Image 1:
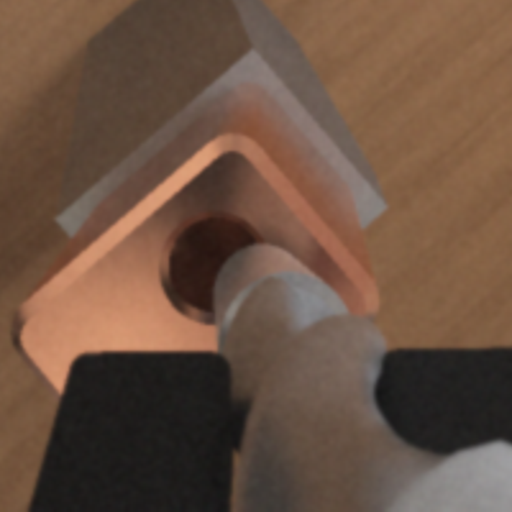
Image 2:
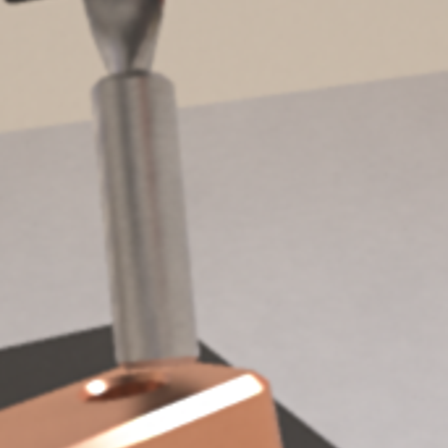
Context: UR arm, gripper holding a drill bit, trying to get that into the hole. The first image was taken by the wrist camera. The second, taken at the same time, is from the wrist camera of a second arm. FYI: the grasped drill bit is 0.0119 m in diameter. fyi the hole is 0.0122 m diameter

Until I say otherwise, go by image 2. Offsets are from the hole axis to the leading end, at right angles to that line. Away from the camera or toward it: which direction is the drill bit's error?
Toward the camera.

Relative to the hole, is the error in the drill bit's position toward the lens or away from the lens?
Toward the lens
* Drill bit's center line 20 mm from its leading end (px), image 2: (145, 225)
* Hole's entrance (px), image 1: (214, 268)

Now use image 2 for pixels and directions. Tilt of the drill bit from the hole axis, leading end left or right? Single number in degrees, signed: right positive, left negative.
-7
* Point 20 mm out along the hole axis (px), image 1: (199, 333)
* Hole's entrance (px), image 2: (123, 386)
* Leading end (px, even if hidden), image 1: (260, 293)

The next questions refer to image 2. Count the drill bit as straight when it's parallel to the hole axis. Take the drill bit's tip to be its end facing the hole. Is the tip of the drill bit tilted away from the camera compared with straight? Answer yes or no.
no
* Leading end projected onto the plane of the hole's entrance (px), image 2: (162, 383)
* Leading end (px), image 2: (158, 367)
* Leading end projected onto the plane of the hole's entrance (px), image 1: (261, 286)
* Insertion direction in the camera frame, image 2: [0.18, 0.93, 0.33]
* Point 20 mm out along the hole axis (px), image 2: (92, 250)
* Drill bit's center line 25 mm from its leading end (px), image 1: (275, 322)
